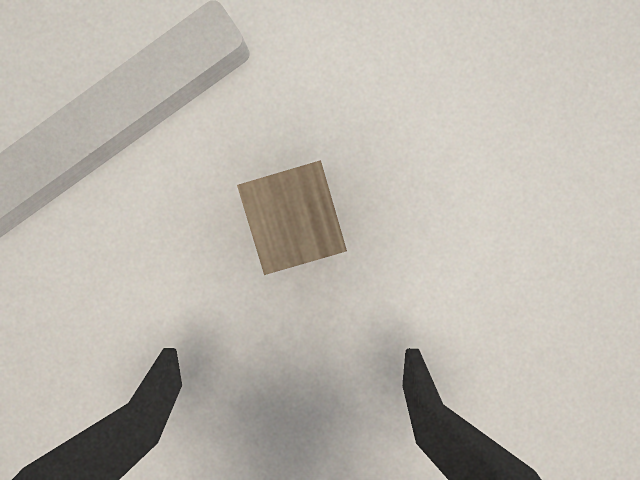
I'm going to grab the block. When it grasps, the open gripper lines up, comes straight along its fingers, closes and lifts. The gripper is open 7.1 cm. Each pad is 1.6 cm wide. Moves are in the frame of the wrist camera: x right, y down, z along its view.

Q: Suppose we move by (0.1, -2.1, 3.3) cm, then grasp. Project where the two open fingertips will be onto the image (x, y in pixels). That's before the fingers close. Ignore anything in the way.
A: (209, 291) and (390, 291)

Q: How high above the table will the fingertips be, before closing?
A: 1.1 cm

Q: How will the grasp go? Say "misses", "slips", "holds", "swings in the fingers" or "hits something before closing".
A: misses
